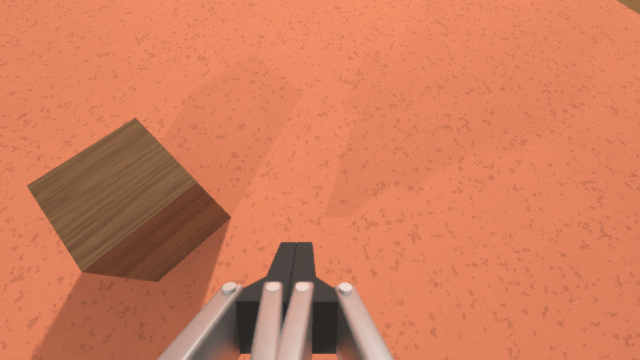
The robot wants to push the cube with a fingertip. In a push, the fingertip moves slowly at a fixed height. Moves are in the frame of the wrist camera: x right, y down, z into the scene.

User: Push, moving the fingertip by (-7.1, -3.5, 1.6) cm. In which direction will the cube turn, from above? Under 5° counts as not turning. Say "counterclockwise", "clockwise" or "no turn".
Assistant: counterclockwise

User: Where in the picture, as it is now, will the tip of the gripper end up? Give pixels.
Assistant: (173, 191)

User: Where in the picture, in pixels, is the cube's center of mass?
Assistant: (147, 204)

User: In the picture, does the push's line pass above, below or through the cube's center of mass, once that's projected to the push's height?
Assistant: Above it
